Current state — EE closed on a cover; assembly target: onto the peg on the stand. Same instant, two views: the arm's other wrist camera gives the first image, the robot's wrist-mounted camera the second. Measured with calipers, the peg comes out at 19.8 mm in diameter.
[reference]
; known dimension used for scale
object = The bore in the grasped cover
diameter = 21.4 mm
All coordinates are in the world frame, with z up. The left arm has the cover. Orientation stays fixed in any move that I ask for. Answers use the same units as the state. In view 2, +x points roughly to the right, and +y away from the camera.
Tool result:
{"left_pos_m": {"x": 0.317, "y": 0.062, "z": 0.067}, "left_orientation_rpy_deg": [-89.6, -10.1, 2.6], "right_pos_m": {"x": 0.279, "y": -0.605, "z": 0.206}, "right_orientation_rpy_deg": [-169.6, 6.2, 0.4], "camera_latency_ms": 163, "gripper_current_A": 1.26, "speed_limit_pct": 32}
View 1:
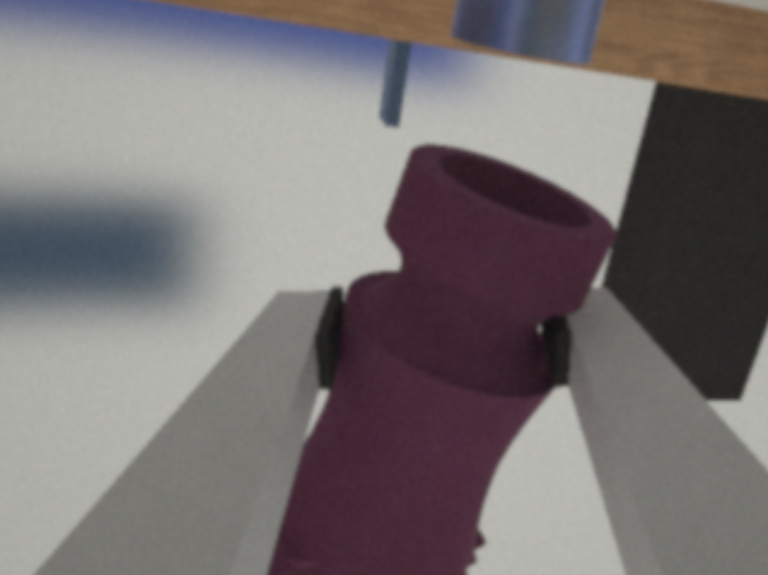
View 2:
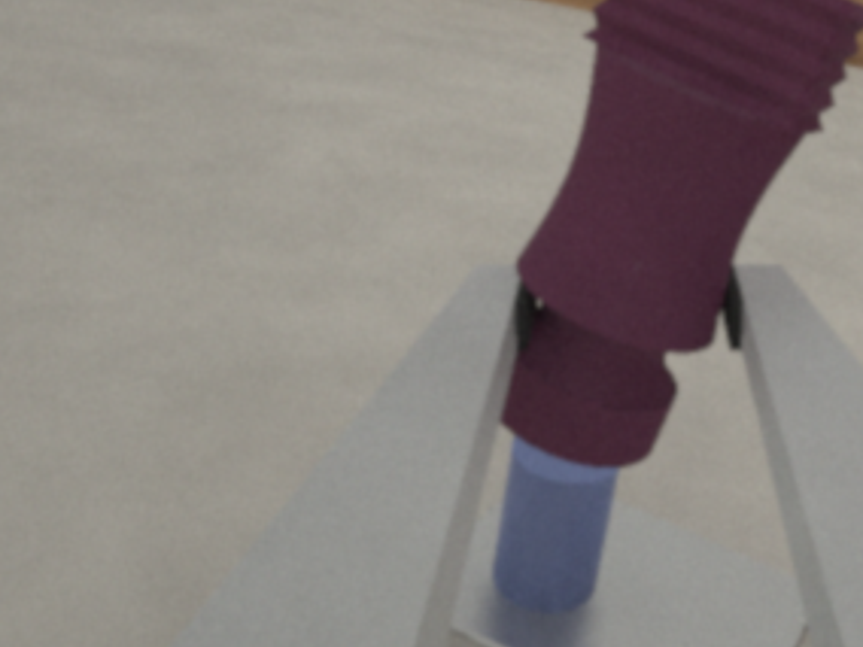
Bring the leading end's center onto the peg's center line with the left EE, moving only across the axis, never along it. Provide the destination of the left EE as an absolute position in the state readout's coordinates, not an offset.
{"x": 0.318, "y": 0.077, "z": 0.067}
